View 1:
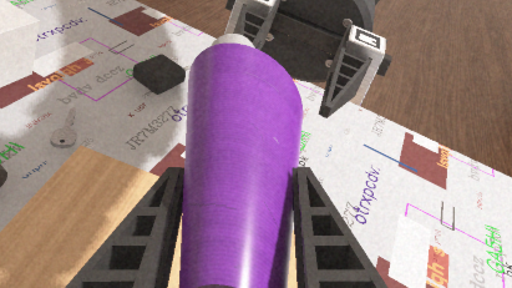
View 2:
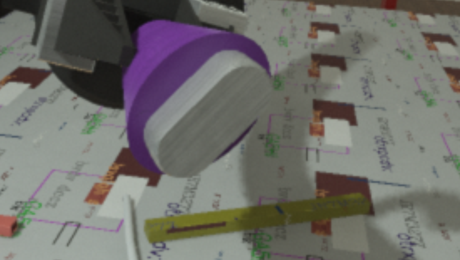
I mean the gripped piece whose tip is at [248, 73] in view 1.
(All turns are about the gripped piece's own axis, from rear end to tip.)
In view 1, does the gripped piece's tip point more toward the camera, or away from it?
away
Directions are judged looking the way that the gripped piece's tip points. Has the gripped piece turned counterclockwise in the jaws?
yes
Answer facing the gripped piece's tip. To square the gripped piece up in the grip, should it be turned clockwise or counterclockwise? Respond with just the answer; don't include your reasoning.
counterclockwise
